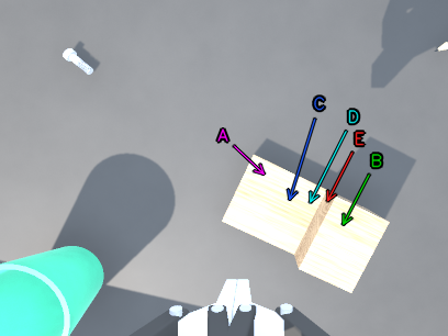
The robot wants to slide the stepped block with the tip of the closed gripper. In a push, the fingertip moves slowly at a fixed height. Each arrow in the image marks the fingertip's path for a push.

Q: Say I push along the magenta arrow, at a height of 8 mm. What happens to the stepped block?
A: It slides along with almost no turn.
